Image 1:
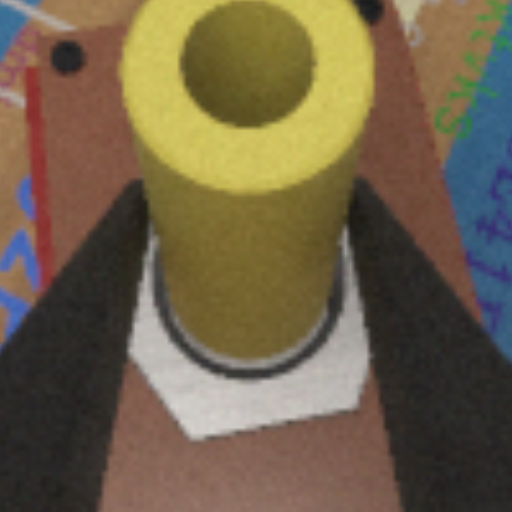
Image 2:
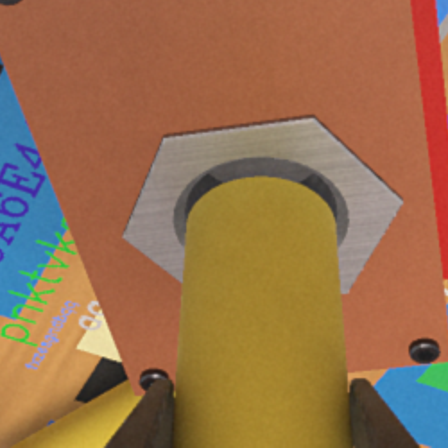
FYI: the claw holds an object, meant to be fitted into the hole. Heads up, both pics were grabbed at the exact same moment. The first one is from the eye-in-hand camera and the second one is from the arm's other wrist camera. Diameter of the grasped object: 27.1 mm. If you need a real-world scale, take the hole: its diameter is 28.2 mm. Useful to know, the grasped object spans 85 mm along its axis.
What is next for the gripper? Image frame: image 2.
It's lined up and straight, so guide it straight in.
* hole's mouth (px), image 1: (248,273)
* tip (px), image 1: (248,269)
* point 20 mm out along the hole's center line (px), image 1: (248,239)
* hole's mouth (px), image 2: (261,221)
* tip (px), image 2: (261,231)
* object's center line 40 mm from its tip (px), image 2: (261,427)
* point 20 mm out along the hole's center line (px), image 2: (261,309)
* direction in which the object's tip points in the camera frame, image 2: [0.00, -0.58, 0.81]
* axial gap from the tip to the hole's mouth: 2.3 mm
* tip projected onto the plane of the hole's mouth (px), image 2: (261,221)
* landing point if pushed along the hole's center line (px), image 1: (248,273)
